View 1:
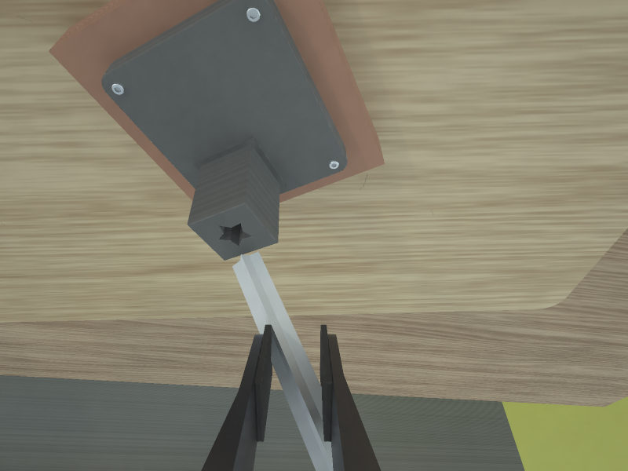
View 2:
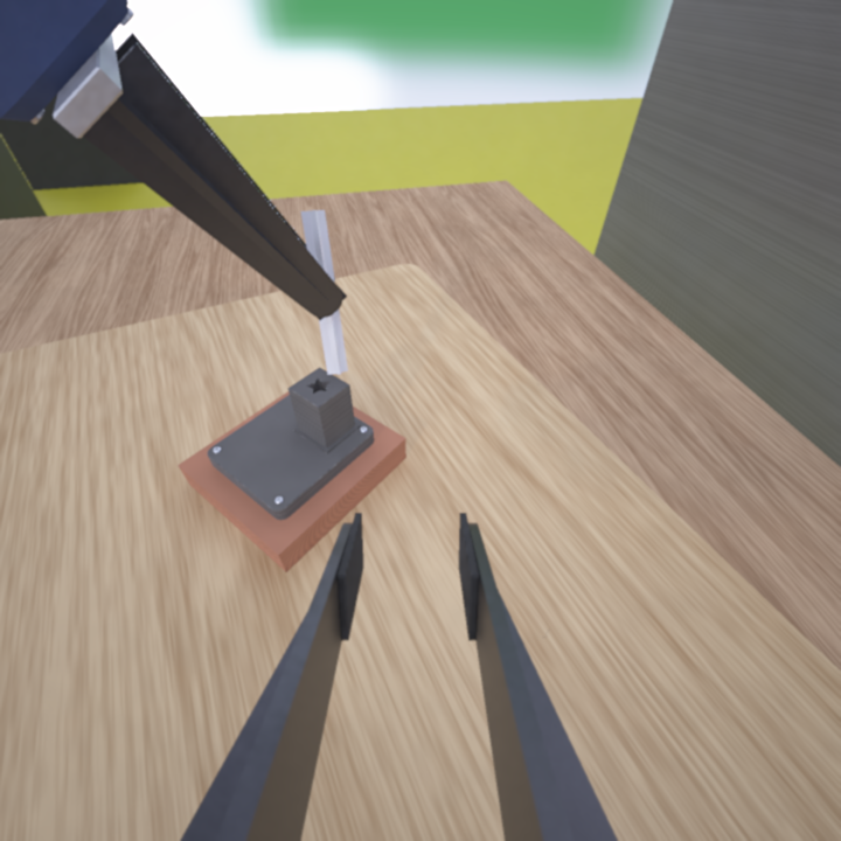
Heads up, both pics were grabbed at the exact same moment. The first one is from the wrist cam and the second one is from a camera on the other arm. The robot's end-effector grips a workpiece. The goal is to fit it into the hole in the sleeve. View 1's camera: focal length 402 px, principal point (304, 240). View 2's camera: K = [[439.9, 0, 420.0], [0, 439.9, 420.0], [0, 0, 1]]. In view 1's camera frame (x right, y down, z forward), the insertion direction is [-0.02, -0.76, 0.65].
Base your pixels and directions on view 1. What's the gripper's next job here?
Swing the workpiece's back end 24° left, pivoting on its leading end. Twist it 25° counterclockwise, as seen from its back end. Shift the workpiece 6 mm left and 11 mm to the near side. Then guide it straight in.
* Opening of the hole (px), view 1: (233, 234)
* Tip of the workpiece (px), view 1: (247, 260)
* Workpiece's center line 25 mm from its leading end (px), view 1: (272, 317)
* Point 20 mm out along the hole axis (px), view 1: (228, 281)
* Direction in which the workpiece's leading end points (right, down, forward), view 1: [-0.41, -0.75, 0.52]
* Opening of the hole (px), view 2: (318, 385)
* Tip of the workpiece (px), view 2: (337, 371)
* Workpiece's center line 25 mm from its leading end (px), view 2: (329, 325)
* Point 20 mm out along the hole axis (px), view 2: (312, 355)
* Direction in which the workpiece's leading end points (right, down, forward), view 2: [0.08, 0.92, 0.39]
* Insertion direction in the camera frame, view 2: [-0.02, 0.69, 0.72]
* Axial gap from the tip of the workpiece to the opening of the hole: 3 mm
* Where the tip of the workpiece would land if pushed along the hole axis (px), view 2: (337, 375)
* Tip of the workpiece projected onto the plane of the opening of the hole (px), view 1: (247, 255)
